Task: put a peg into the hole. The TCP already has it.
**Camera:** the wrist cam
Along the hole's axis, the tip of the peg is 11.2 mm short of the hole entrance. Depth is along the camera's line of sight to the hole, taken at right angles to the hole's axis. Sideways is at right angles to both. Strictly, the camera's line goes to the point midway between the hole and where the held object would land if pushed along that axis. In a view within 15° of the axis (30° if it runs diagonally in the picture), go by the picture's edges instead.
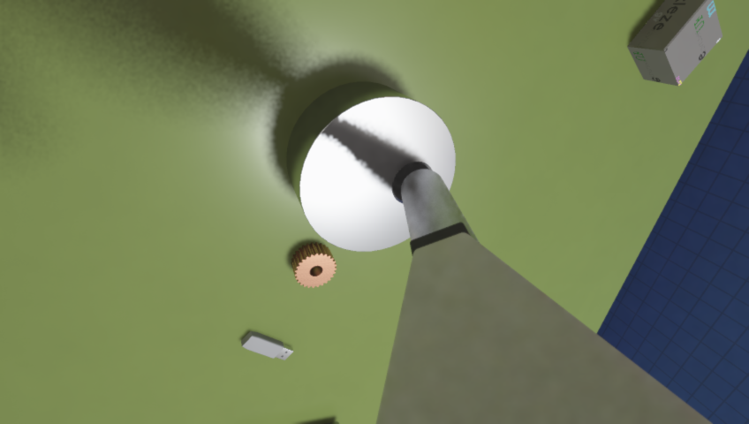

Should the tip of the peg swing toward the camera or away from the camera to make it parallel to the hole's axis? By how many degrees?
Toward, 21°
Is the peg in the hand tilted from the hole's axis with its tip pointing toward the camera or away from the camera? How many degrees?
Away, 21°
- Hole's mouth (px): (413, 183)
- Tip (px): (422, 190)
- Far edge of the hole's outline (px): (425, 194)
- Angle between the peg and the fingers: 0°
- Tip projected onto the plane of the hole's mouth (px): (414, 182)
